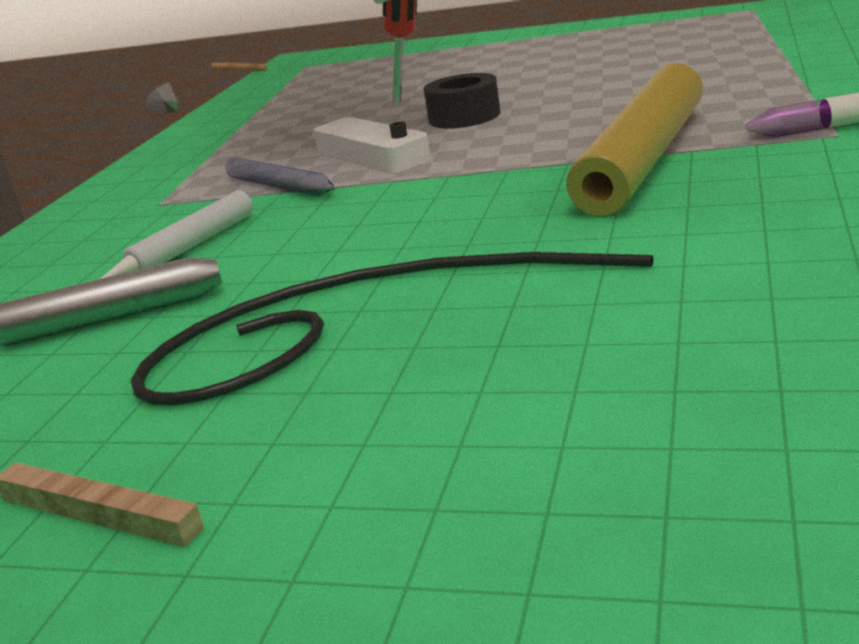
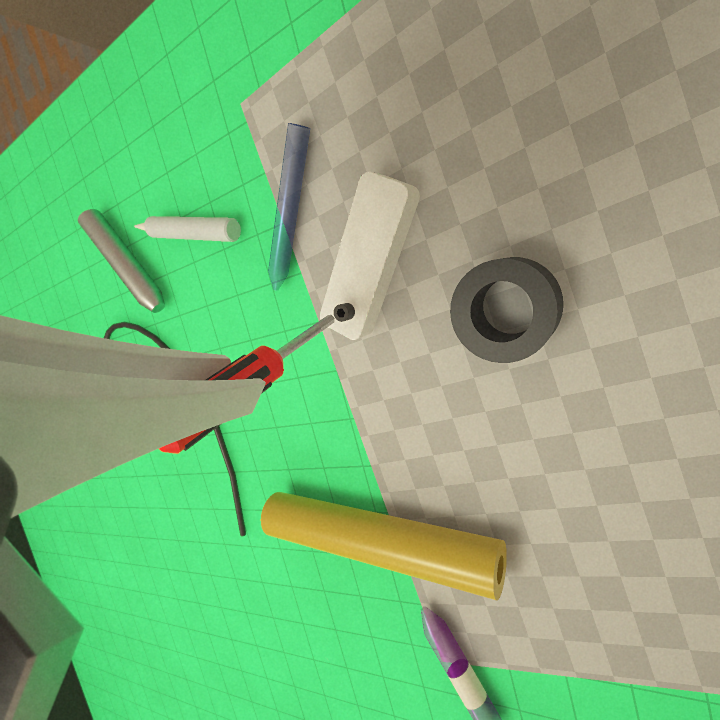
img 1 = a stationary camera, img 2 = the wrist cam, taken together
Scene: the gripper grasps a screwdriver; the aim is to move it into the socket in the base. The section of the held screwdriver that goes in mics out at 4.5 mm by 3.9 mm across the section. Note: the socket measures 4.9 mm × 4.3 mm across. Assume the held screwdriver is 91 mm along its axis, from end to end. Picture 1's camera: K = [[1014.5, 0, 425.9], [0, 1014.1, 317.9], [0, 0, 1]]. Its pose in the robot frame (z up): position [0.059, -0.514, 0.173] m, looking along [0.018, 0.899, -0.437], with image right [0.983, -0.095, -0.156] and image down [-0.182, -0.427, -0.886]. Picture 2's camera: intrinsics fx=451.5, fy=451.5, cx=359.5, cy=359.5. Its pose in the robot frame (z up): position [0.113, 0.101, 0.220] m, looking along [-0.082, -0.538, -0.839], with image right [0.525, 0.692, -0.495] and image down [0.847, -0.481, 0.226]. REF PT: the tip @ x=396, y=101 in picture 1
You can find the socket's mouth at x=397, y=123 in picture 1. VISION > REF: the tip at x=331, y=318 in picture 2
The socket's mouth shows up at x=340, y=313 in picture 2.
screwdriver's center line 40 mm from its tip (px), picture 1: x=399, y=26
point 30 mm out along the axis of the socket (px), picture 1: x=387, y=64
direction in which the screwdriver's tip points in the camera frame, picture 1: [-0.05, 0.74, 0.67]
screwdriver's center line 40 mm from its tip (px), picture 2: x=269, y=362
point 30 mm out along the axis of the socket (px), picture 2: x=303, y=322
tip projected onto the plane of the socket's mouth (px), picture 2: x=344, y=314
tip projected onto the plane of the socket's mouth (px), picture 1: x=400, y=122
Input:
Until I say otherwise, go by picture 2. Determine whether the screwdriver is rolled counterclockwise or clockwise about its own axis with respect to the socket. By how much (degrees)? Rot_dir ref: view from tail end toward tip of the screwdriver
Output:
Can't tell exactly from this view: somewhere between 6° clockwise and 24° counterclockwise. I'd look again from closer, or from another side.
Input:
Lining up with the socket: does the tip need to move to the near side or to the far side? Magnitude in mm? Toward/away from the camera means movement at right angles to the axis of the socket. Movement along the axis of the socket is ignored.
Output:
far side, 1.7 mm
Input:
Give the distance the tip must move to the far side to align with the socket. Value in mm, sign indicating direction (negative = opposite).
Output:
1.7
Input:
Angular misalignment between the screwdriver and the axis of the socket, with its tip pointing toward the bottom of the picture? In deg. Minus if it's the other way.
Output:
-15
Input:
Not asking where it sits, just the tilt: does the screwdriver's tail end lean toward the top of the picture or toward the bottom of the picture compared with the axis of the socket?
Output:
down
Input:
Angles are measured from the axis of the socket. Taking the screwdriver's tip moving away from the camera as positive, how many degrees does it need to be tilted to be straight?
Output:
13°
